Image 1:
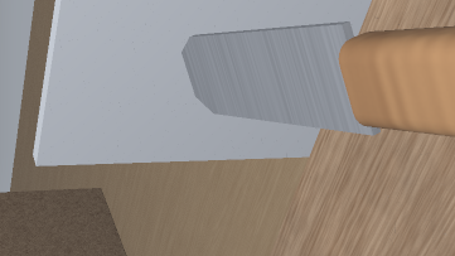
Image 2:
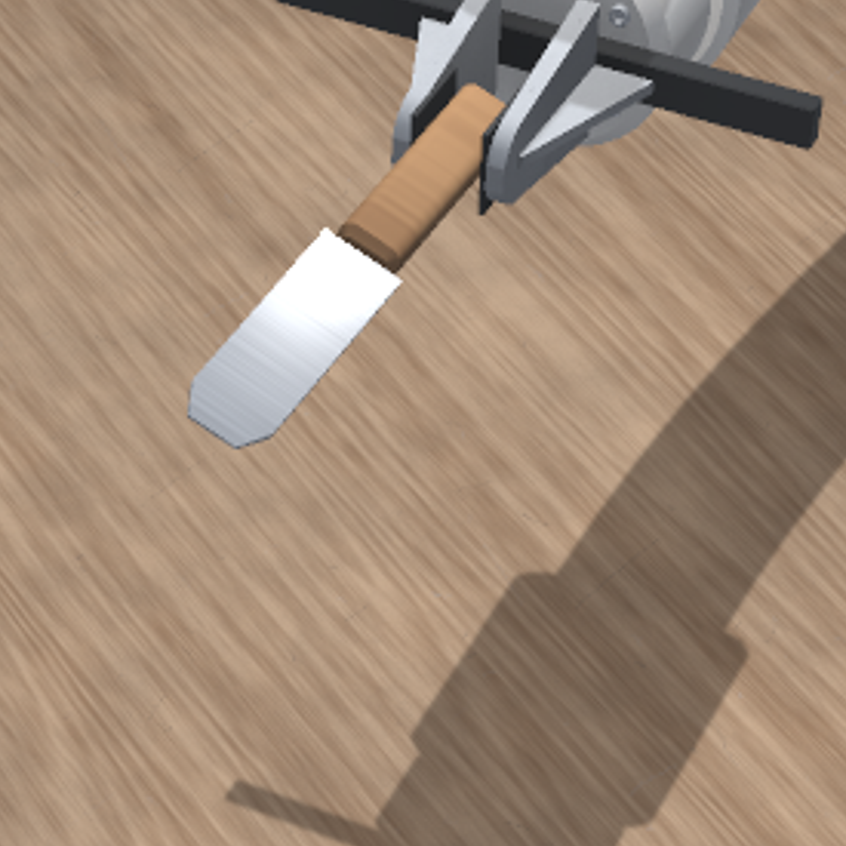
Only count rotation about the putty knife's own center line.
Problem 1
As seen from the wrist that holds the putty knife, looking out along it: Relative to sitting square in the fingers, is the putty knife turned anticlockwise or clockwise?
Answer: anticlockwise
